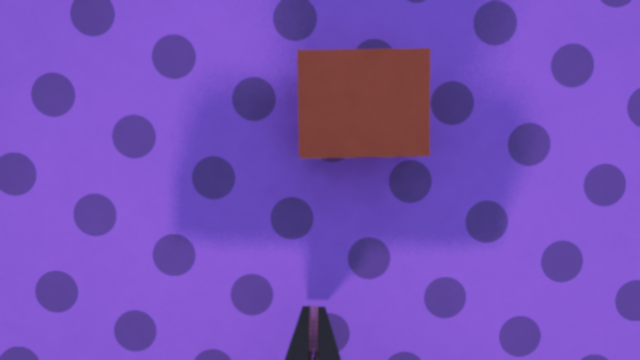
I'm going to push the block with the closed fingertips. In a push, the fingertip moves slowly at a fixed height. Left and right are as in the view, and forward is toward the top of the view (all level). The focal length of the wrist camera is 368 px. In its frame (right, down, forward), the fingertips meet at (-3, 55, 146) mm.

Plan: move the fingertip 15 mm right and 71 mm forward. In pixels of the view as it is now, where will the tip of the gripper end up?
(352, 137)

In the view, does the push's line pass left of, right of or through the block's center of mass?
Through it

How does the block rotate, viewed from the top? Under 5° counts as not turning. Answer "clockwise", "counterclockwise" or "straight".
straight
